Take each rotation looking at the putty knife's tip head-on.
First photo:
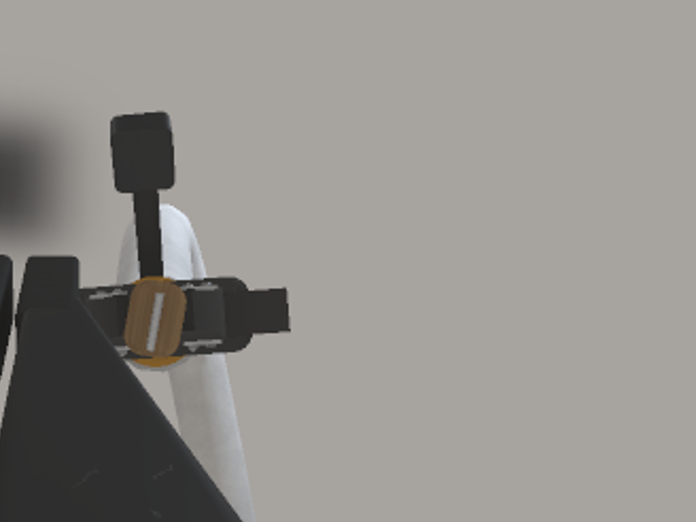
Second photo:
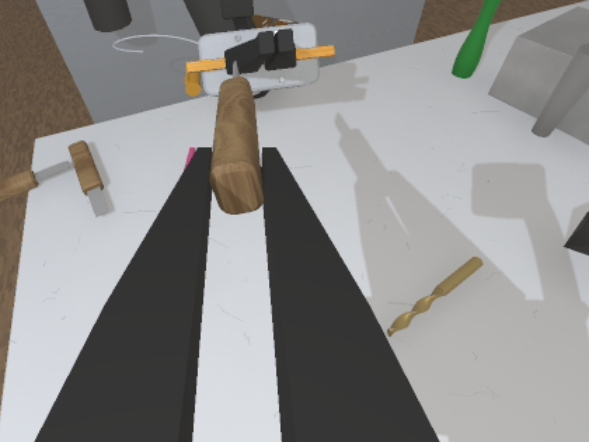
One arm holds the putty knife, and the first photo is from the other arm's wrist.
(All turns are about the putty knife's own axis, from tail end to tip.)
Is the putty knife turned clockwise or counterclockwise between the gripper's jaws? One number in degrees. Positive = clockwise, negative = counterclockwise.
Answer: 14.5

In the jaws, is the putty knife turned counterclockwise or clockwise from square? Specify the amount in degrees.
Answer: Clockwise, 14.5°
